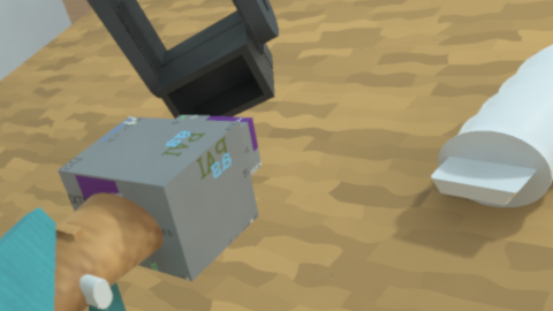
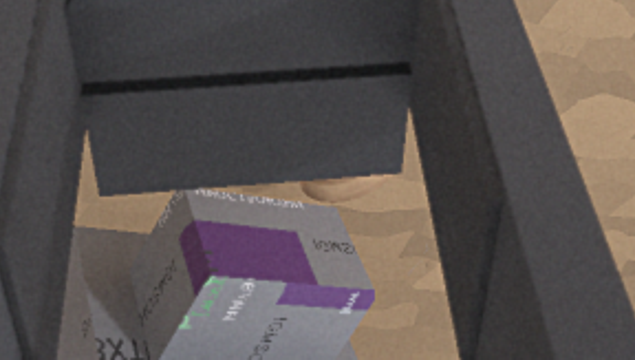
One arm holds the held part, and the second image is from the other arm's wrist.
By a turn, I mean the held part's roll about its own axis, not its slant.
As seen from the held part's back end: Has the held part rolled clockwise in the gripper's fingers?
yes
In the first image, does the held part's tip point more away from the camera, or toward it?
away
